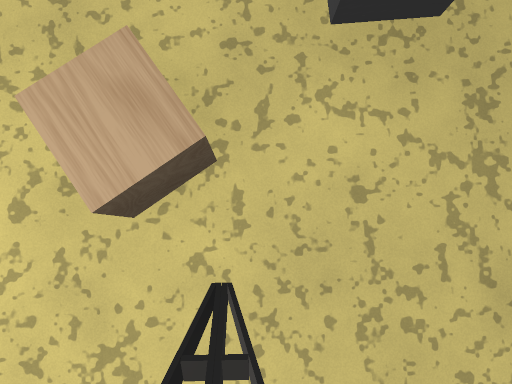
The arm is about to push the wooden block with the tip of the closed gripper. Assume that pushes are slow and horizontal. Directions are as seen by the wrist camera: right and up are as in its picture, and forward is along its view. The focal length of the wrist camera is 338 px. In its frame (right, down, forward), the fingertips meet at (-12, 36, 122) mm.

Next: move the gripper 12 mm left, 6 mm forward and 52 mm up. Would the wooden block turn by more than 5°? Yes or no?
Yes

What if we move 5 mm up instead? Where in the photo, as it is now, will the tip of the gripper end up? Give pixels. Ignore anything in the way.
(222, 277)
